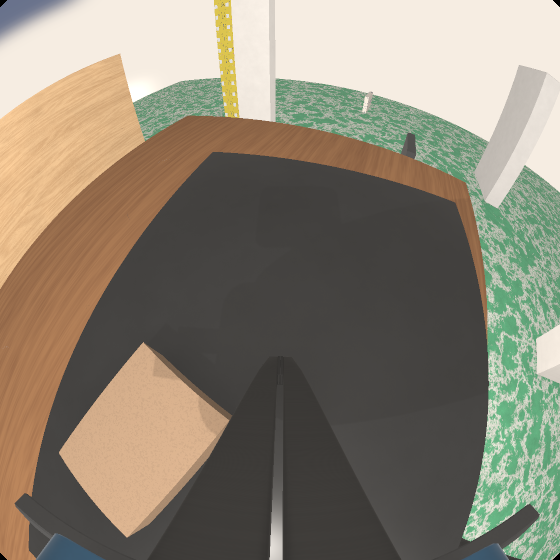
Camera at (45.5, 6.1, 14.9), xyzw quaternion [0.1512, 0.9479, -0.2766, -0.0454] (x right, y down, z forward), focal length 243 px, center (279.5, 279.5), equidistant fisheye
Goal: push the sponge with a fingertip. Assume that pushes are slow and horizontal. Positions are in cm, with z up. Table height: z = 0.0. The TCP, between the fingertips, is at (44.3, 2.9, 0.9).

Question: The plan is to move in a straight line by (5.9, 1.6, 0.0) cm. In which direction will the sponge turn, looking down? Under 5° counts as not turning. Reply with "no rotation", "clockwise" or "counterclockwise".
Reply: no rotation

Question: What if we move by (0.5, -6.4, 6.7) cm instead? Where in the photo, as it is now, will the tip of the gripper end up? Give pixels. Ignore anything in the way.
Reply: (230, 200)

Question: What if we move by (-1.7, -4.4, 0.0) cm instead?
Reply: (284, 290)

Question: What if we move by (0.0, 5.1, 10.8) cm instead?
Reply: (404, 502)

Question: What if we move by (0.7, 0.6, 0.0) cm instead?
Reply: (272, 372)
